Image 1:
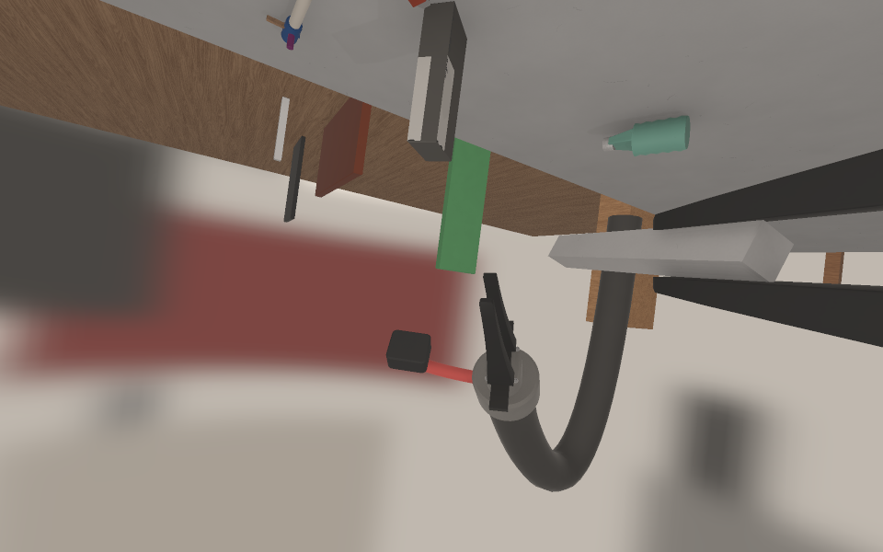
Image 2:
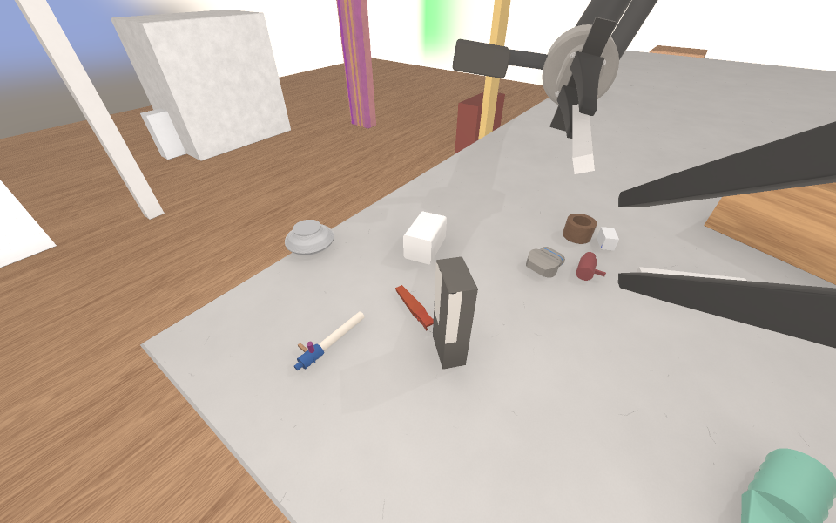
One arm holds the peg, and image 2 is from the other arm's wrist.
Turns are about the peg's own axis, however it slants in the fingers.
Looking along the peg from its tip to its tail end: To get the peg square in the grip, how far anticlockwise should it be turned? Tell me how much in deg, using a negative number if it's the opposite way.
-31
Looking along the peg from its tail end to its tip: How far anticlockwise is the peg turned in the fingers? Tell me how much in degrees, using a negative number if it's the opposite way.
-31
